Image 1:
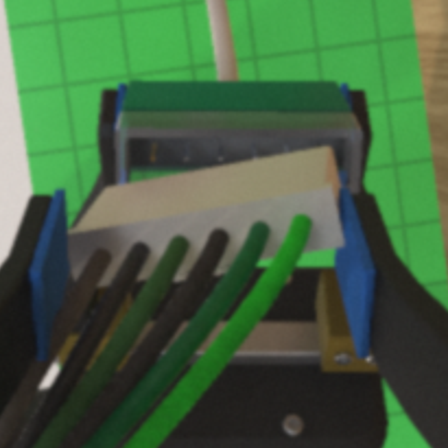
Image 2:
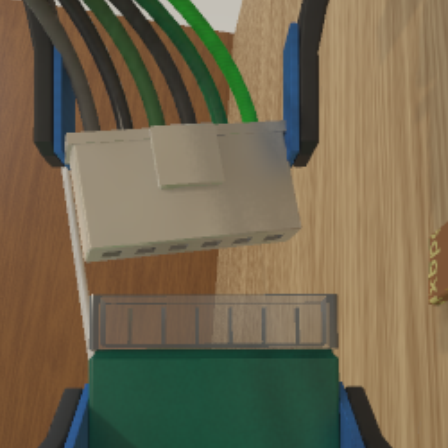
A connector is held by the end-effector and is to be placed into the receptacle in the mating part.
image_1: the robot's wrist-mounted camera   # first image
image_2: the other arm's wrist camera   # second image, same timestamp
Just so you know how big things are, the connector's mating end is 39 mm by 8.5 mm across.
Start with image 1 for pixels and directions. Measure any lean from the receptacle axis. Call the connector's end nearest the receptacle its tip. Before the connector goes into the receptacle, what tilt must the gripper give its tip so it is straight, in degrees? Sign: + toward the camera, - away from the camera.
+3°

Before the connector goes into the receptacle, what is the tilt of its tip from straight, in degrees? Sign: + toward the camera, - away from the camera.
-3°

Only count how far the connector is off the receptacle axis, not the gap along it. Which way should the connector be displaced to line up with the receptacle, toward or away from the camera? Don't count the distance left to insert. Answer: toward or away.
toward

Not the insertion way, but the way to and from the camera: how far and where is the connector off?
1.1 mm too far from the camera

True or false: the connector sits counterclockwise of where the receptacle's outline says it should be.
True.

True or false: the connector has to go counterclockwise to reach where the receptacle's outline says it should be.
False.

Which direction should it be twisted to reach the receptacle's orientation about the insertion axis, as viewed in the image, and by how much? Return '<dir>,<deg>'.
clockwise,15

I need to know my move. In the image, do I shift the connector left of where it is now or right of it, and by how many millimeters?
Right of it, 3.4 mm

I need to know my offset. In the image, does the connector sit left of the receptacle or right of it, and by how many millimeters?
Left of it, 3.4 mm

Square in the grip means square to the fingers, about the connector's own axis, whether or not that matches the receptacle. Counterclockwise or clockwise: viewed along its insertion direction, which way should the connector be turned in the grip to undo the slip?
It should be turned clockwise in the grip.

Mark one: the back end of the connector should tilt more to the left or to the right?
right

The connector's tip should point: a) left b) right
a

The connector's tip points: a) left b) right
b
